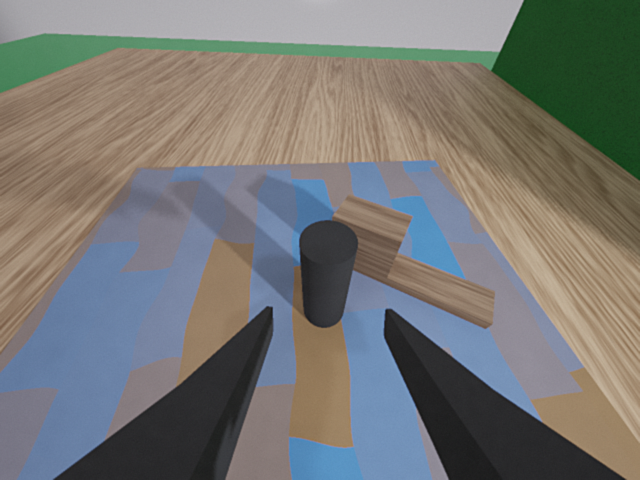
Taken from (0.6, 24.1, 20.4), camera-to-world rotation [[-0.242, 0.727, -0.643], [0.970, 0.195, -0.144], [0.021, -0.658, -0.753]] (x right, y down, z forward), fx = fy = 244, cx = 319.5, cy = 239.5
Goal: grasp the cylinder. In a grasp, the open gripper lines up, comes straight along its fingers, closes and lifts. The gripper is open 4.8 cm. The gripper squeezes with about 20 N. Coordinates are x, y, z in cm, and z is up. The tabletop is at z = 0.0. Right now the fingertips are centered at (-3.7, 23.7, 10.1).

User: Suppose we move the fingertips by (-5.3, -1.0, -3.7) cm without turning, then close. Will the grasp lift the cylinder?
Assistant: Yes.

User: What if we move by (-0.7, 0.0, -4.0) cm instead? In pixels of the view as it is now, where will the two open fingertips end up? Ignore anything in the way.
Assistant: (286, 336) and (369, 338)

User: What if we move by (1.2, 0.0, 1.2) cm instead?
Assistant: (257, 335) and (389, 338)

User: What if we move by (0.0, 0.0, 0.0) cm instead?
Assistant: (272, 319) and (383, 321)

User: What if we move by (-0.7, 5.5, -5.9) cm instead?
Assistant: (377, 371) and (456, 372)

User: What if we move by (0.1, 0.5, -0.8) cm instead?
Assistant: (285, 331) and (391, 333)

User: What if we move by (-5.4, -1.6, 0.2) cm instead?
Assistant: (281, 224) and (364, 226)

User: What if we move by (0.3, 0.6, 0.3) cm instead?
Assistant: (284, 328) and (401, 330)

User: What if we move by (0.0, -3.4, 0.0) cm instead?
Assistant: (201, 301) and (307, 303)
